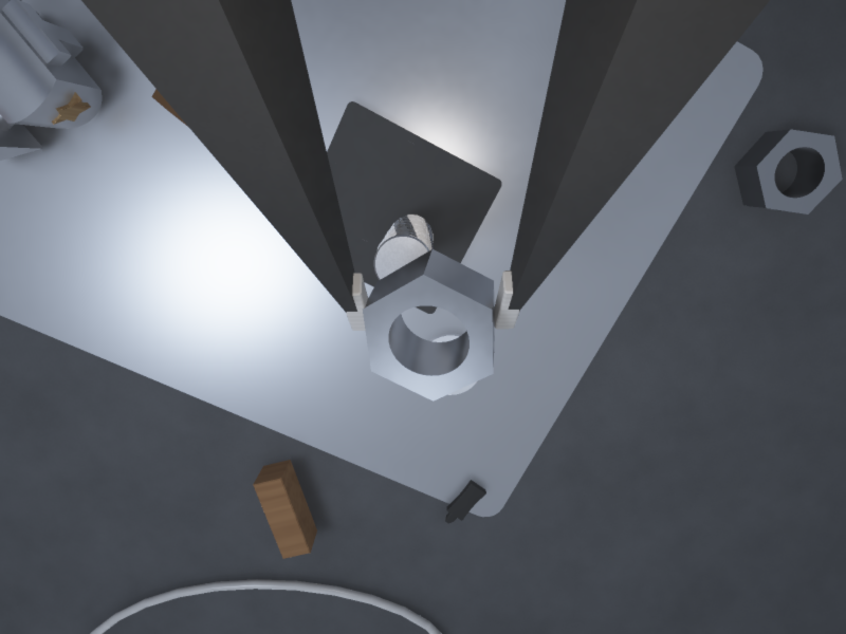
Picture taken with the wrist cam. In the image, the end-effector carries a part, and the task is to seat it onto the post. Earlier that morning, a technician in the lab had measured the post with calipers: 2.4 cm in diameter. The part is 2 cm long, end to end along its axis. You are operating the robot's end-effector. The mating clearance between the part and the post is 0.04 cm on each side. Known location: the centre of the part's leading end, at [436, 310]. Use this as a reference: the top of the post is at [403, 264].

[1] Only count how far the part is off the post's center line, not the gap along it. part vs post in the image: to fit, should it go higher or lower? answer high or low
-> high
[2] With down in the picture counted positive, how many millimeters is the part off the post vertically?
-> 10 mm
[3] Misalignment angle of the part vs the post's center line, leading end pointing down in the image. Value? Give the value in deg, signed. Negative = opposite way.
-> -12.4
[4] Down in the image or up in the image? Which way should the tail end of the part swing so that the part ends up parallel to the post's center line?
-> up
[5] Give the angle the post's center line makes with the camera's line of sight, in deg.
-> 10.8
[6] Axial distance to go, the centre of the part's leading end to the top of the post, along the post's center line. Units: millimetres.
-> Can't tell exactly from nearly end-on: roughly 22 to 44 mm. A side view would help.
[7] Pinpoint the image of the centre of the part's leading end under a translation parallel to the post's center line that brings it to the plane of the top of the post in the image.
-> [435, 289]
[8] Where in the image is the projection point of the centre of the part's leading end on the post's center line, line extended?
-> [398, 281]
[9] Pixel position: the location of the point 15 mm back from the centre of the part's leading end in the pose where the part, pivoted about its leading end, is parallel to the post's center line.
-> [437, 323]
